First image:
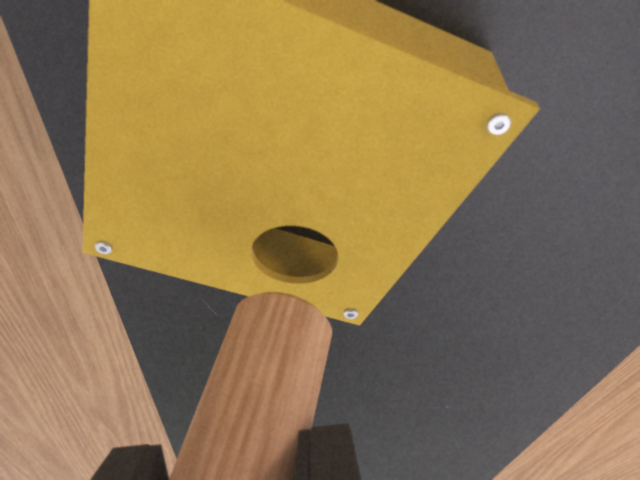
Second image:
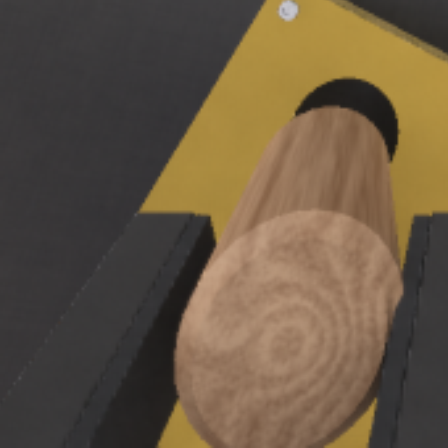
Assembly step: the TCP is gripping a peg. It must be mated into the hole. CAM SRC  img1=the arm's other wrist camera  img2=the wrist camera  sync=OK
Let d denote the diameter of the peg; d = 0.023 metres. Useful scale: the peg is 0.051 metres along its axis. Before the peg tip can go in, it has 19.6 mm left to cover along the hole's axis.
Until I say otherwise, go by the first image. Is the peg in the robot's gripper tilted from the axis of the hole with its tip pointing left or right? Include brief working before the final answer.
Tip at [285, 316]
30 mm back along its center line: [246, 445]
If it were straight, that would be at [270, 447]
The difference has a component of 24.0 px left
At about 5.21 px/mm, that's 24.0 / 5.21 = 4.6 mm
Its back end leans asin(4.6 / 30) = 9° that way, so its tip points right
Answer: Right
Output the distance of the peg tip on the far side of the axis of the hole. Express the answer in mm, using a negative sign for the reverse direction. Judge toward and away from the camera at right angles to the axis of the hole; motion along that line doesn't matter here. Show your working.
The first image: tip at [285, 316], hole at [294, 256]
The second image: tip at [323, 172], hole at [343, 136]
Let g be the gap along the axis, d the offset away from the first image's camera, and s the offset to the right in the first image
s ≈ -0.5 mm
In the first image it looks 14.3 mm out along the axis: 0.75 g + 0.66 d = 14.3
In the second image it looks 6.3 mm out along the axis: 0.3 g - 0.89 d + 0.34 s = 6.3
Solving: g = 19.6 mm, d = -0.6 mm
Answer: -0.6
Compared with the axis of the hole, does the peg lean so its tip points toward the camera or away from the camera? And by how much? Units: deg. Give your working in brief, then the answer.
Tip at [285, 316]
30 mm back along its center line: [246, 445]
If it were straight, that would be at [270, 447]
The difference has a component of 1.5 px away from the camera
At about 1.89 px/mm, that's 1.5 / 1.89 = 0.8 mm
Its back end leans asin(0.8 / 30) = 2° that way, so its tip points toward the camera
Answer: Toward, 2 degrees
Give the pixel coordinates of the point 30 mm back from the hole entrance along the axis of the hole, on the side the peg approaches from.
[283, 358]
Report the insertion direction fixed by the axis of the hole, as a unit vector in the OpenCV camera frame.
[0.05, -0.73, 0.69]
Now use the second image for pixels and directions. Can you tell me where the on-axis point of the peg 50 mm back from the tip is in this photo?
[294, 338]
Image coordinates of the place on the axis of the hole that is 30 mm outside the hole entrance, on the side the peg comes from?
[308, 189]
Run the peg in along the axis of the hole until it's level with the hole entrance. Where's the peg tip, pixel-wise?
[344, 140]
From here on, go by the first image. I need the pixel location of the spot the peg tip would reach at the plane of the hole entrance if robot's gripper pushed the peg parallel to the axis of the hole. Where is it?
[292, 254]
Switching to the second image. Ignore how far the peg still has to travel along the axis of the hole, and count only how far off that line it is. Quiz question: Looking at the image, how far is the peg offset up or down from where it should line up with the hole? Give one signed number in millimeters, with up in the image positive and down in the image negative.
-0.8 mm
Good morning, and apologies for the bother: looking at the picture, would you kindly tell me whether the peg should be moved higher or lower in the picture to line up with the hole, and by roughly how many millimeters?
Higher, by 0.8 mm
